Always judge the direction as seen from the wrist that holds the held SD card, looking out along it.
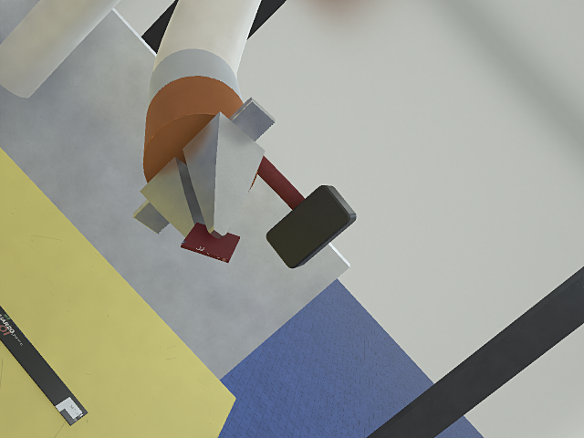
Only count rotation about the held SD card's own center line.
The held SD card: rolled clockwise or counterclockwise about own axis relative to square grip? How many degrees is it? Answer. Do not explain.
28° clockwise
